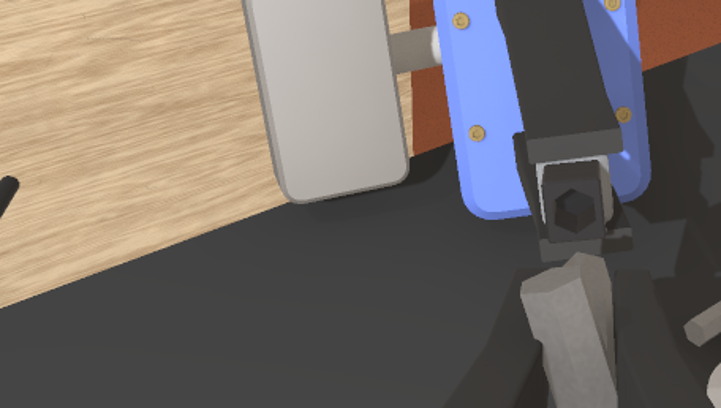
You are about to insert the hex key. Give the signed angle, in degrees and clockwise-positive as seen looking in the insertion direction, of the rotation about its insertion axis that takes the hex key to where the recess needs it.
+10°
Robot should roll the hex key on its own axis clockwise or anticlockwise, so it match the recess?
clockwise
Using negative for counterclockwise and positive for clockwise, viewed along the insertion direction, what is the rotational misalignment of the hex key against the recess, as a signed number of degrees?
-10°
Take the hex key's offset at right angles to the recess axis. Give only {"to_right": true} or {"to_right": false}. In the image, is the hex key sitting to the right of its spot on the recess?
{"to_right": true}
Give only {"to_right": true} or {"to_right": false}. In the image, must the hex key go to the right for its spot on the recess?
{"to_right": false}
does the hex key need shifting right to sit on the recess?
no
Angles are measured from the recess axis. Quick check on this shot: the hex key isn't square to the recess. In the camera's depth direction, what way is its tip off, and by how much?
Away from the camera, 4°
